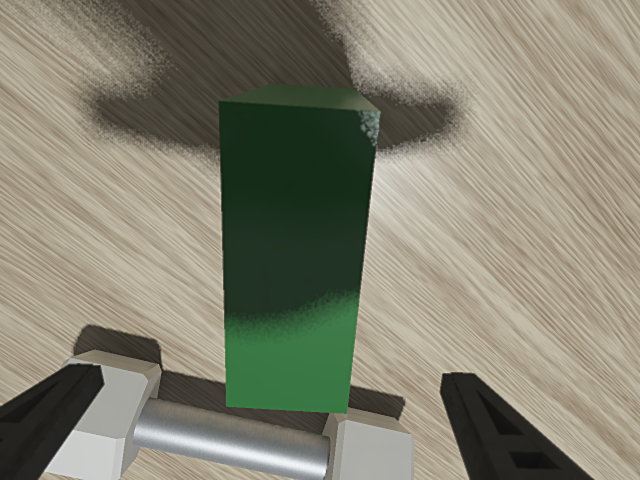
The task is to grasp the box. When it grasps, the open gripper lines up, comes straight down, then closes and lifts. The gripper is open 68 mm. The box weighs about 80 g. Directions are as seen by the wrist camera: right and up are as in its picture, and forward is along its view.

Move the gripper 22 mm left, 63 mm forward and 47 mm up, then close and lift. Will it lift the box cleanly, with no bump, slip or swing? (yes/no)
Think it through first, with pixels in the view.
Open fingertips: [132, 183] and [326, 187]
Their height above the table: 54 mm
Way in: a finger hits the box at [328, 226].
Answer: no

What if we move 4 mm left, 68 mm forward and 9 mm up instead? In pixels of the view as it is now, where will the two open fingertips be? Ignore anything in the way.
[186, 290] and [375, 294]

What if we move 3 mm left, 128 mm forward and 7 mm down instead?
[226, 307] and [362, 310]

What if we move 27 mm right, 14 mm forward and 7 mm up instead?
[246, 323] and [537, 330]

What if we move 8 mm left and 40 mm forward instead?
[142, 331] and [373, 337]
